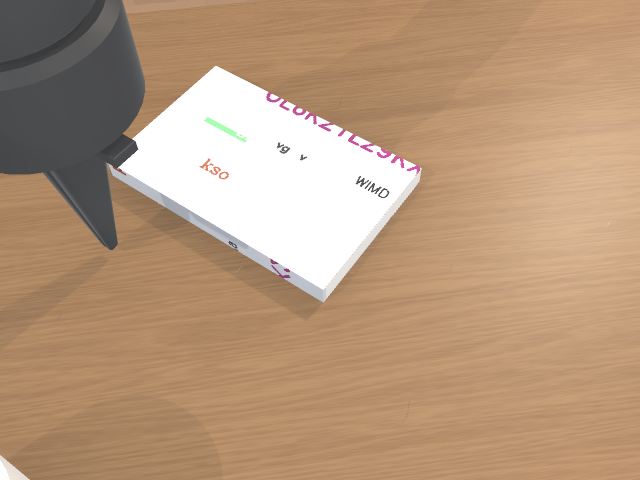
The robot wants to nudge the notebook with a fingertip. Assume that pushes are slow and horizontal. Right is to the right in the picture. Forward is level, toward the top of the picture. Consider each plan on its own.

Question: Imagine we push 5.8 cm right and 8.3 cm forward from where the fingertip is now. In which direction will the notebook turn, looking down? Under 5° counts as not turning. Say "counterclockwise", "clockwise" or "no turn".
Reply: clockwise

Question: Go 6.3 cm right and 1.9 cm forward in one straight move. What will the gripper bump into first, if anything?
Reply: The notebook

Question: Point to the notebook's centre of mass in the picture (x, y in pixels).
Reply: (264, 171)

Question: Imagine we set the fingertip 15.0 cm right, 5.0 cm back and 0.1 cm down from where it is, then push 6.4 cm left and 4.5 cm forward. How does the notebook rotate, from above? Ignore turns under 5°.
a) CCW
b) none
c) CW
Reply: c

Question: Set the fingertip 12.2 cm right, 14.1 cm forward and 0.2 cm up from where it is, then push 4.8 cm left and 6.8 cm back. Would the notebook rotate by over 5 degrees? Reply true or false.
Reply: true

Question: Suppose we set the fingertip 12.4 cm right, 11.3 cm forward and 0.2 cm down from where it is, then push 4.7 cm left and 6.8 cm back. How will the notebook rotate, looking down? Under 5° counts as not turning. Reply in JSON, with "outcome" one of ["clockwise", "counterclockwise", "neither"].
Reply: {"outcome": "neither"}

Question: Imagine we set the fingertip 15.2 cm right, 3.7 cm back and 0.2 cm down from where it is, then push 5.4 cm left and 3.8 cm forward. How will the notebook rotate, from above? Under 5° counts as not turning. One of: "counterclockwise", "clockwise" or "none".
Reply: clockwise

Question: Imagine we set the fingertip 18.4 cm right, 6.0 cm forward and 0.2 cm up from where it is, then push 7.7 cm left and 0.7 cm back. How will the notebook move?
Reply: It slides, and turns clockwise by about 10° (seen from above).
